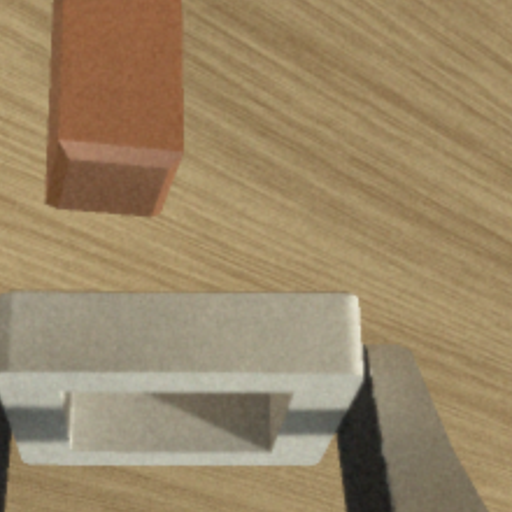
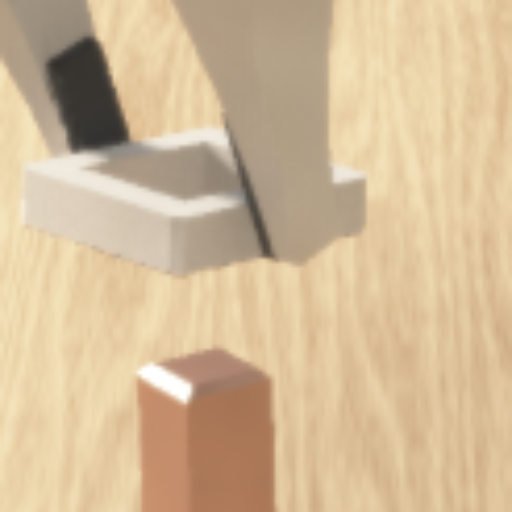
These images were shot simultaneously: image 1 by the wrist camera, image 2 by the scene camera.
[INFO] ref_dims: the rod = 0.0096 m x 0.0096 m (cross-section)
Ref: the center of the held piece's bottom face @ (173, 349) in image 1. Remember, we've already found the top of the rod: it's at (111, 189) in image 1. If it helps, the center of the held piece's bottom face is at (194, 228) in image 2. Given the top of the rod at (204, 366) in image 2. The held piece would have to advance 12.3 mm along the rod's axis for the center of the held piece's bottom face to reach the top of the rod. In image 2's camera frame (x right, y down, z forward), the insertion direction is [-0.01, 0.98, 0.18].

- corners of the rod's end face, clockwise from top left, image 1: (69, 158), (169, 168), (151, 217), (57, 209)
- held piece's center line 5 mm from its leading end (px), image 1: (174, 412)
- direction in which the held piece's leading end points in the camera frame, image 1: [0.00, -0.93, 0.37]
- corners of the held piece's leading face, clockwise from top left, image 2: (16, 223), (209, 182), (370, 232), (177, 279)
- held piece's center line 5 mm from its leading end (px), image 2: (195, 179)
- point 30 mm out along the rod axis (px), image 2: (196, 72)
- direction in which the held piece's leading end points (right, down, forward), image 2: [-0.05, 0.99, 0.13]
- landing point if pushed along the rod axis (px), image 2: (197, 346)
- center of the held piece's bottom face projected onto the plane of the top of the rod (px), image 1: (172, 209)
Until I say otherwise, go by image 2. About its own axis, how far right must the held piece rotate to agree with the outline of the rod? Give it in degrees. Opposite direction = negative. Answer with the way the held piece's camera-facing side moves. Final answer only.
-10
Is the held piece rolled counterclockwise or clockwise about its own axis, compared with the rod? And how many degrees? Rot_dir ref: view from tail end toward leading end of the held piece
counterclockwise, 10°
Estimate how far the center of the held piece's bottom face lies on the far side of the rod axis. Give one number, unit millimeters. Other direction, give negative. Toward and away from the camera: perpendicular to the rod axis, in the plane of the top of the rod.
6
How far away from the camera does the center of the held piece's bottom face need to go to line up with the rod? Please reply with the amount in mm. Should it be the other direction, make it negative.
-6
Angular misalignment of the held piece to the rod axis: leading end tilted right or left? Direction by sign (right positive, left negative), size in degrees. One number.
-3
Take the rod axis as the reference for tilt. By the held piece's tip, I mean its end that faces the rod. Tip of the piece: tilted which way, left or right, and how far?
3° to the left
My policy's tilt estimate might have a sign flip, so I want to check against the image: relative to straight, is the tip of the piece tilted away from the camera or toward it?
The tip is tilted toward the camera.
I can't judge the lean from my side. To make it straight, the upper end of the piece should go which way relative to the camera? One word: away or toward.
toward
